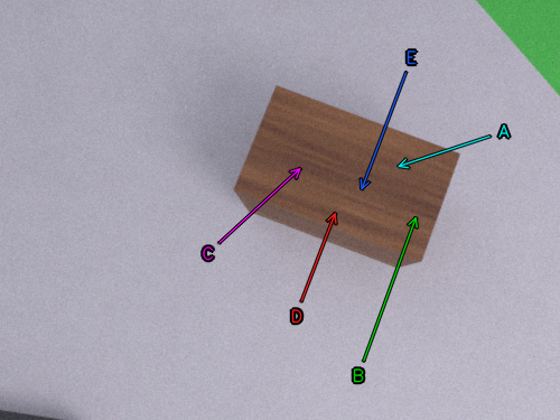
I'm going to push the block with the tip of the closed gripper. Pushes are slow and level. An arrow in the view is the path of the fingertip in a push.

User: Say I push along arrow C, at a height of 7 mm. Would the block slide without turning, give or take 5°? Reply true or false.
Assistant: false
